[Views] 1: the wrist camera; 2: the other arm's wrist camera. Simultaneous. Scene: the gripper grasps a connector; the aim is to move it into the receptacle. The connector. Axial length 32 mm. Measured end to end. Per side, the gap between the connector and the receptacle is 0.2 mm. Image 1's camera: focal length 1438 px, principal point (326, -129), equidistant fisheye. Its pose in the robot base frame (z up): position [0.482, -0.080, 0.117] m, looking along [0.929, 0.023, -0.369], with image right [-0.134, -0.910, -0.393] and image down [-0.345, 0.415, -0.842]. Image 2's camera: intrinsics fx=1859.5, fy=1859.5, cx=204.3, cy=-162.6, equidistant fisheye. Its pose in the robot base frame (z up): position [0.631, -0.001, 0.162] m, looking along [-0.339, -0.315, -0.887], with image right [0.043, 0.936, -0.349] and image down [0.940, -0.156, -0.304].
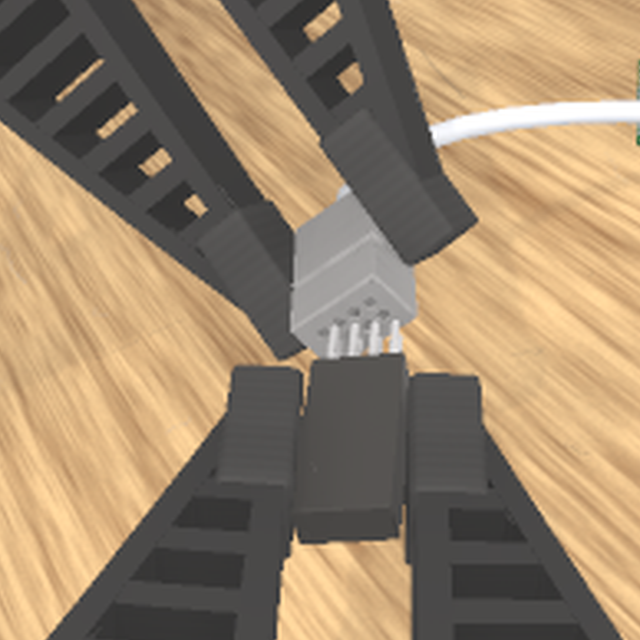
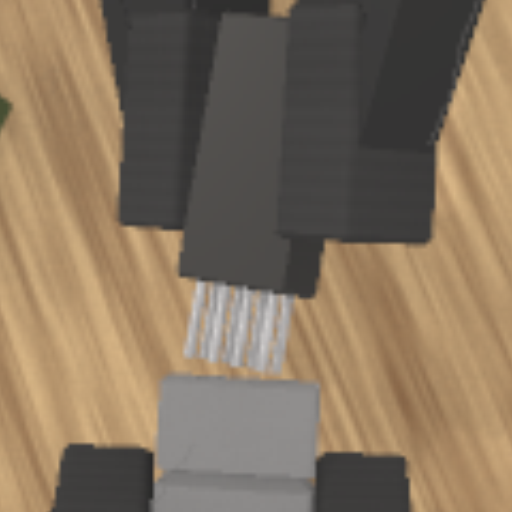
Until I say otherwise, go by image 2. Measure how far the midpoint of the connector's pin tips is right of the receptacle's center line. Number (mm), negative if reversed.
-1.0

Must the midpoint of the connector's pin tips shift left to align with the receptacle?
no

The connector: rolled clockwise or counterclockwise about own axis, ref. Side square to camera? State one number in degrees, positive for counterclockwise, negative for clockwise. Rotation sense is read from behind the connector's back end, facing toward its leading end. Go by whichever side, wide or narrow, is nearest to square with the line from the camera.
-31

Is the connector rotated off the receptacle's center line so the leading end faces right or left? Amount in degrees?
left, 6 degrees

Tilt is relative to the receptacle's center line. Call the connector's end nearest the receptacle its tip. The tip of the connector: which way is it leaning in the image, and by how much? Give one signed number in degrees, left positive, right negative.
6°

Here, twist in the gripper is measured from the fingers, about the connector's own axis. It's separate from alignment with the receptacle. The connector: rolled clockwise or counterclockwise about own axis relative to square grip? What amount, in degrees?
counterclockwise, 13 degrees

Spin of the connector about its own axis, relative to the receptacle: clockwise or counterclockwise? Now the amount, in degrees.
clockwise, 29 degrees

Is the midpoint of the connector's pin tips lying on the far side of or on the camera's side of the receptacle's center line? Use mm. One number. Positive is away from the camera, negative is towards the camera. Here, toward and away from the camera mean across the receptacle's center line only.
1.4

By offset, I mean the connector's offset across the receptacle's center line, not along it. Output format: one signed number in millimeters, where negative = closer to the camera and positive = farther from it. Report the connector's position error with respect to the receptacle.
1.4
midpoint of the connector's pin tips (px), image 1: (367, 333)
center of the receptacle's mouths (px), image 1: (353, 324)
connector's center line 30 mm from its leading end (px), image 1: (345, 515)
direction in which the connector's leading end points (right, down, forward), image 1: [0.10, -0.41, 0.91]
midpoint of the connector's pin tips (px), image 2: (231, 365)
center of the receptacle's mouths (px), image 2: (242, 379)
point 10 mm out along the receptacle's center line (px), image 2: (249, 268)
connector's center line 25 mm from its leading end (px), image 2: (279, 93)
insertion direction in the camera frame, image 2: [-0.06, 0.97, -0.24]
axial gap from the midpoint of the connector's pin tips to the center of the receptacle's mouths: 1.2 mm
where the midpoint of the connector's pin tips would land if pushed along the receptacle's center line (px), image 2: (231, 378)
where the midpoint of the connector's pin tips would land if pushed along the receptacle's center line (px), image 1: (367, 327)

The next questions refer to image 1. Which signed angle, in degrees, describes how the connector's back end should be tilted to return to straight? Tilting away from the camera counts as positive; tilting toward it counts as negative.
-4°

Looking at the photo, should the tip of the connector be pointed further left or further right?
It should be pointed further left.

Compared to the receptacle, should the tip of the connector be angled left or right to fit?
Left.
